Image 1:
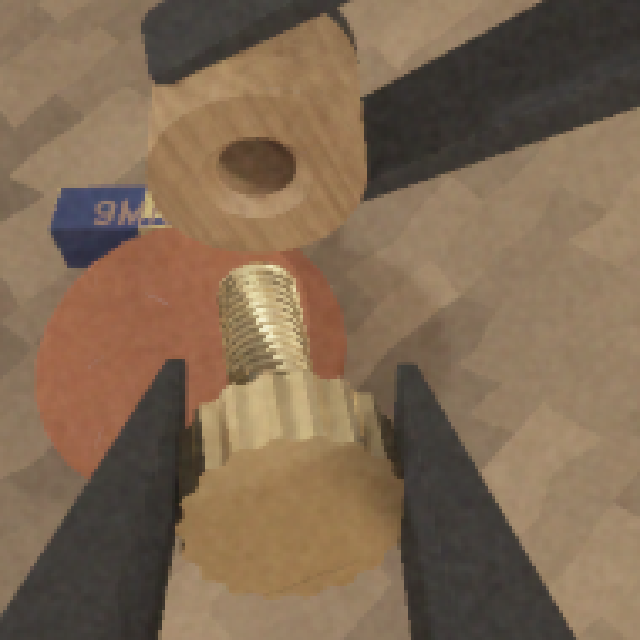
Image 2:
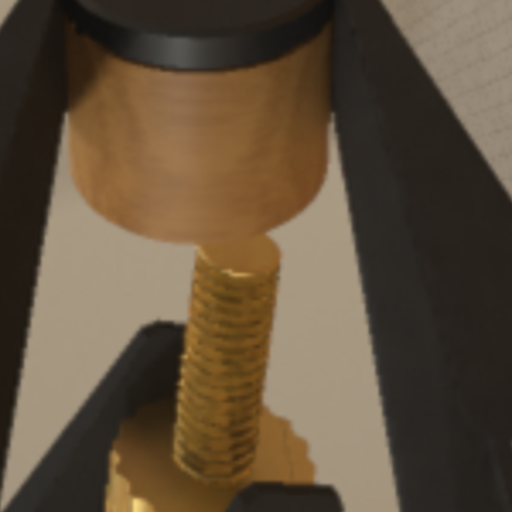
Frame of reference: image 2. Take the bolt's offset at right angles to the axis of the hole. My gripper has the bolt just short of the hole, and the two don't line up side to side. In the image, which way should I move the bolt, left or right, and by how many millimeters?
Left, 4.6 mm

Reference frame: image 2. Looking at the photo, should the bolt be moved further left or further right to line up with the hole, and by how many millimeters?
Further left, 4.6 mm

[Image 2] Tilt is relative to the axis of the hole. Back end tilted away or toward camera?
toward

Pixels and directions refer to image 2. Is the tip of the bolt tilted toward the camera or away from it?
away

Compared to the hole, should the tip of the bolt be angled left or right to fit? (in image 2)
Left.

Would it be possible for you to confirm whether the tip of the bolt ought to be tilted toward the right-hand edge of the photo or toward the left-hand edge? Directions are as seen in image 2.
It ought to be tilted toward the left-hand edge.

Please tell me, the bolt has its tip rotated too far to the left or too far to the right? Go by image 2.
Too far to the right.

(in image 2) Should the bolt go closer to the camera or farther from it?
Closer

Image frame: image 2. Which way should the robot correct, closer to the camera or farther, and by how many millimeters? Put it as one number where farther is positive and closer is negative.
-2.4 mm

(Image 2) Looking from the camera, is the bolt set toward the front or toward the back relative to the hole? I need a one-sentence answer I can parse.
It is set toward the back.
